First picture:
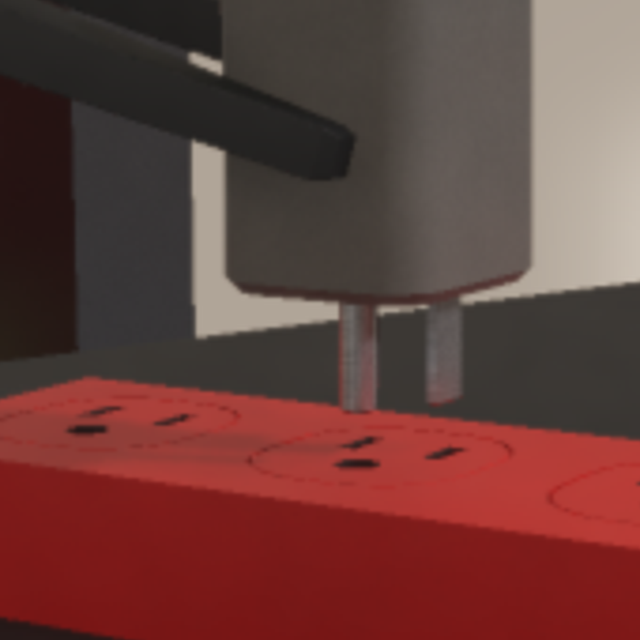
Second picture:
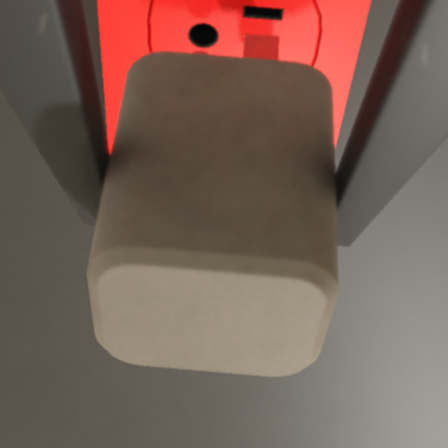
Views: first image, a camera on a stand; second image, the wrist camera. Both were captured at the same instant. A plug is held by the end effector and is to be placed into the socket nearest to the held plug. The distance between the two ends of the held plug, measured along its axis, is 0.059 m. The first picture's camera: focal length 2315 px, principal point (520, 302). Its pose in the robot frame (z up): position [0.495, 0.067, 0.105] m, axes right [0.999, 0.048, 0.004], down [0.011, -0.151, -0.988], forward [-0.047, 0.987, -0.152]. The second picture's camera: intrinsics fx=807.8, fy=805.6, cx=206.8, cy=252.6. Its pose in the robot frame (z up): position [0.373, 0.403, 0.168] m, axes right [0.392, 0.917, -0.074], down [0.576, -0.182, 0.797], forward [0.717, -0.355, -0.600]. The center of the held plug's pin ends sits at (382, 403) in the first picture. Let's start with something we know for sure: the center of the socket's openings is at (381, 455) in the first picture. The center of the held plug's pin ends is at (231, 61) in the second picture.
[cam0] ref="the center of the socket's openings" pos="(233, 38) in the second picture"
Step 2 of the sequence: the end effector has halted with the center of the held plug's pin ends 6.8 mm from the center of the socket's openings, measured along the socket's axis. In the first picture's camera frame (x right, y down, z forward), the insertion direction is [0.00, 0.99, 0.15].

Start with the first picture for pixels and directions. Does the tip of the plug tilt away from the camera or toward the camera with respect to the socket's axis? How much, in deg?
0 deg
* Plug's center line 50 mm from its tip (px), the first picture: (380, 13)
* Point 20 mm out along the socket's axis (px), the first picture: (380, 302)
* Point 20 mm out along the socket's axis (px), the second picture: (227, 109)
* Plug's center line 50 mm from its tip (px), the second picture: (213, 276)
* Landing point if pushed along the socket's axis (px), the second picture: (233, 38)
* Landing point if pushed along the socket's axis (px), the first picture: (382, 455)
